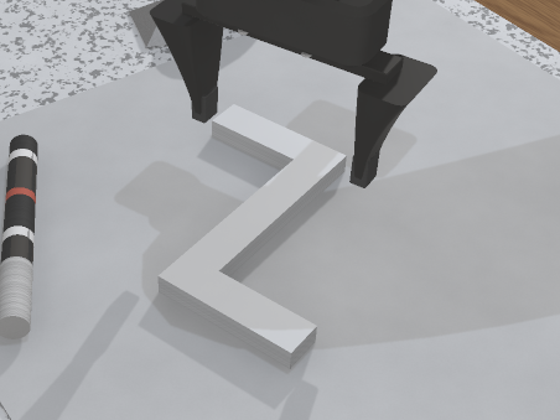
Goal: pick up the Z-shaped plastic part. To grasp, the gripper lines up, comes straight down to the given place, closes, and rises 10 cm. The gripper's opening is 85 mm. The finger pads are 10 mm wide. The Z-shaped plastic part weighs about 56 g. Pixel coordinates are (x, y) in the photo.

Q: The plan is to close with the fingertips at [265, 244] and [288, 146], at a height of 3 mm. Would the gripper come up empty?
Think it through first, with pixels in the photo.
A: Way in: a finger hits the Z-shaped plastic part at [280, 126].
Answer: Yes
